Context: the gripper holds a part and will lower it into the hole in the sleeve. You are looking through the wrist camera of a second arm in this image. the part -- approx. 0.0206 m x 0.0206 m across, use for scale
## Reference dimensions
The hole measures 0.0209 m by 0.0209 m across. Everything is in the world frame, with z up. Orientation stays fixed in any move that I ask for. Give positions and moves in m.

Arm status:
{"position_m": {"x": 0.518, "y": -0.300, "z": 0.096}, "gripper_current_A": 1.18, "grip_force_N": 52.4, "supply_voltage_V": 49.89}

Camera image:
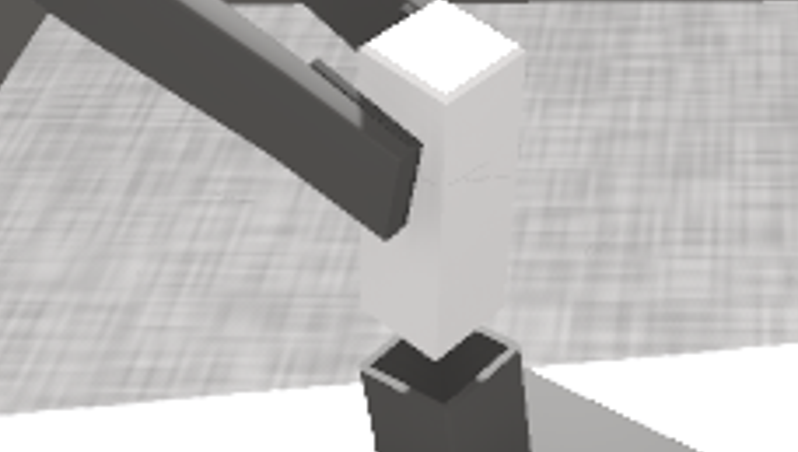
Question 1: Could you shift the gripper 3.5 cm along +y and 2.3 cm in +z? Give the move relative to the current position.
{"x": 0.000, "y": 0.035, "z": 0.023}
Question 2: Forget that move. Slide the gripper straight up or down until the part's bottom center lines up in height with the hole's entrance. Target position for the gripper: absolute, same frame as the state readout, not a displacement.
{"x": 0.518, "y": -0.300, "z": 0.083}
